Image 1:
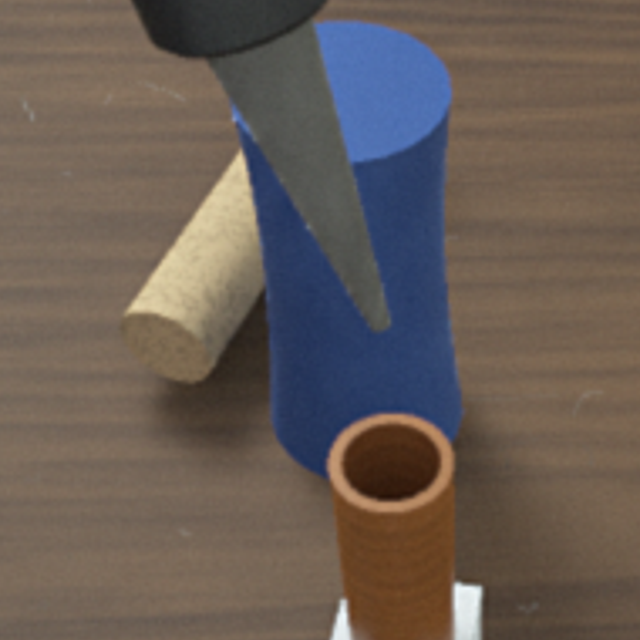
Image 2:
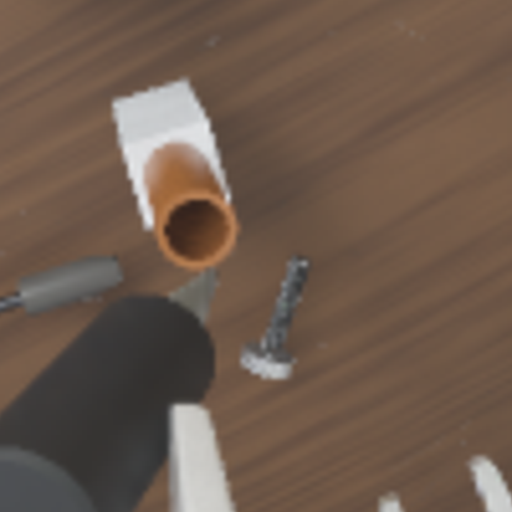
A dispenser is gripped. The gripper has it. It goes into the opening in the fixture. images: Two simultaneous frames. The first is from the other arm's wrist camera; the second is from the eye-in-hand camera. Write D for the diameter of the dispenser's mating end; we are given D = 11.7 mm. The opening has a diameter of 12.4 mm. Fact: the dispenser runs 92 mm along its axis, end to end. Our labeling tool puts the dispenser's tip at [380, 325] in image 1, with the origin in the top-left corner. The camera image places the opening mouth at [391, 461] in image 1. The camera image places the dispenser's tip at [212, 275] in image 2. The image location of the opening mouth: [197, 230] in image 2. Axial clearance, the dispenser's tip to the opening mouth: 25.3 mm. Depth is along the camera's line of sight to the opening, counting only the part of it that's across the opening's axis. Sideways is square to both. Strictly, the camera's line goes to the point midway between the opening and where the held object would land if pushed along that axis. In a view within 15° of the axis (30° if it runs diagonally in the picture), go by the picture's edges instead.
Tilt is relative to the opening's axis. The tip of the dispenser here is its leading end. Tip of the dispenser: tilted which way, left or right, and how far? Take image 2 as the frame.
18° to the right
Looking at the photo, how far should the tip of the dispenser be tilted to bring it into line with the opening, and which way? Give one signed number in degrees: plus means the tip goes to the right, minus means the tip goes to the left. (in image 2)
-18°
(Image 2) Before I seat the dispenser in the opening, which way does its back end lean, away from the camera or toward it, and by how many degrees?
Toward the camera, by 8 degrees.
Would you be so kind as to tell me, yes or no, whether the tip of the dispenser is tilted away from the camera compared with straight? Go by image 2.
Yes
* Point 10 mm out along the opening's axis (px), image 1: [387, 411]
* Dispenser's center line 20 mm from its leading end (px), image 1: [317, 175]
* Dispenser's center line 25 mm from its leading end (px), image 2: [176, 323]
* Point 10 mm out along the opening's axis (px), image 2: [202, 246]
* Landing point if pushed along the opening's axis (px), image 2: [196, 231]
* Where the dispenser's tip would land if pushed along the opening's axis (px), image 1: [390, 462]
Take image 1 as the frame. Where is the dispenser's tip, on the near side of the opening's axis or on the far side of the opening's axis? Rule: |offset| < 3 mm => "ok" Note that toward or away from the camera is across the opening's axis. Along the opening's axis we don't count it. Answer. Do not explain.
ok
